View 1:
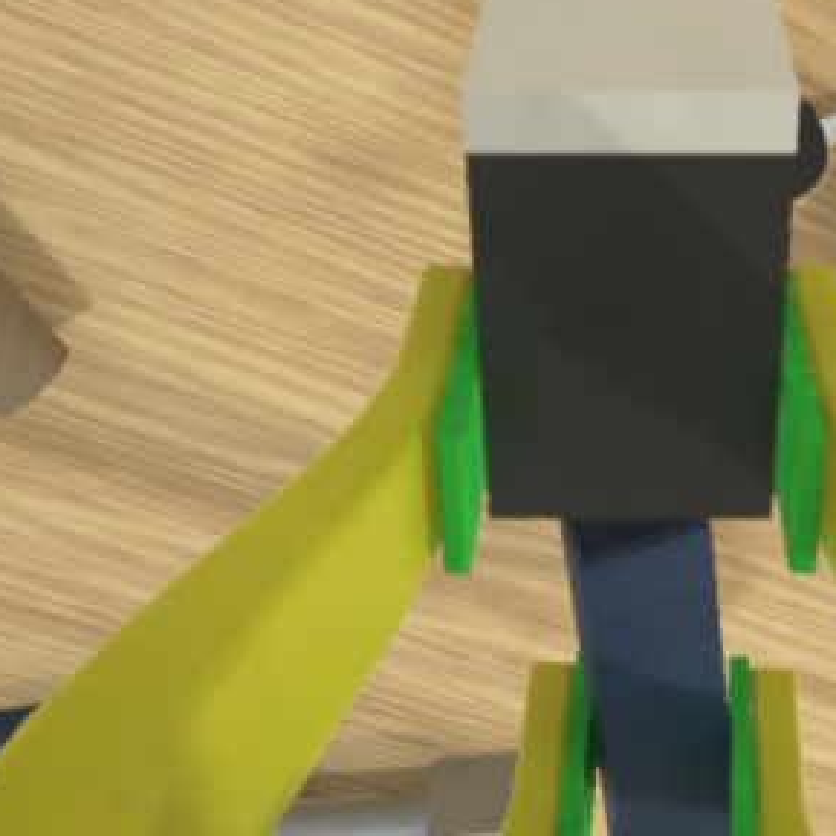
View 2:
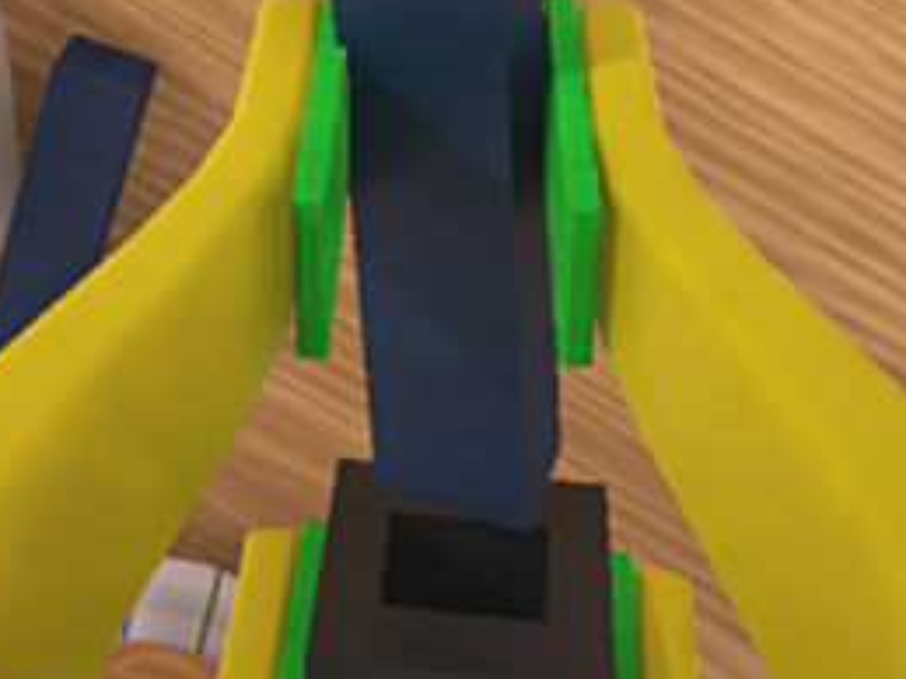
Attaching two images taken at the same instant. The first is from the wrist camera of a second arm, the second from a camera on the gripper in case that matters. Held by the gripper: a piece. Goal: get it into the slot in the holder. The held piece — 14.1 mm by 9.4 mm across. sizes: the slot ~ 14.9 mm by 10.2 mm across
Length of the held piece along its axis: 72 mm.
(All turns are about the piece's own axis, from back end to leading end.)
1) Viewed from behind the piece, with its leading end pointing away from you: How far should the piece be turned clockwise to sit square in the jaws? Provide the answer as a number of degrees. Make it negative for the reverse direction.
-20
